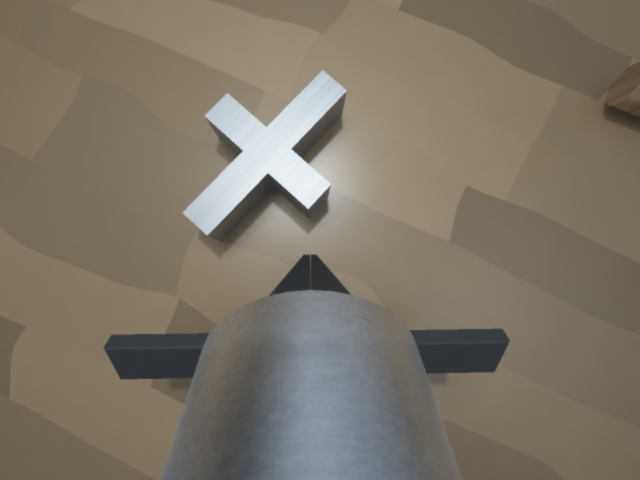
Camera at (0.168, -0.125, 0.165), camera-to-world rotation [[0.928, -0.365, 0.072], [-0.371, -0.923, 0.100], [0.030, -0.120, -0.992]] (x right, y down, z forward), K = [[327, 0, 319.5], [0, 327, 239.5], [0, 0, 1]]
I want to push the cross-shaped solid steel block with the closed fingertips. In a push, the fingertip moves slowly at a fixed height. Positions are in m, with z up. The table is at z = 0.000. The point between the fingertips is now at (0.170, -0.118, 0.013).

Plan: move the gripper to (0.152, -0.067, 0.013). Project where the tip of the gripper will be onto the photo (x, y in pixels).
(234, 178)

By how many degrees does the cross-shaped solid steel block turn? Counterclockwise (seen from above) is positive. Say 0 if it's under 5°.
-22

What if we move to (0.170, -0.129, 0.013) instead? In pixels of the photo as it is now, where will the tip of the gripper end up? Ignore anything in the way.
(318, 285)

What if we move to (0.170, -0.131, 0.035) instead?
(322, 292)
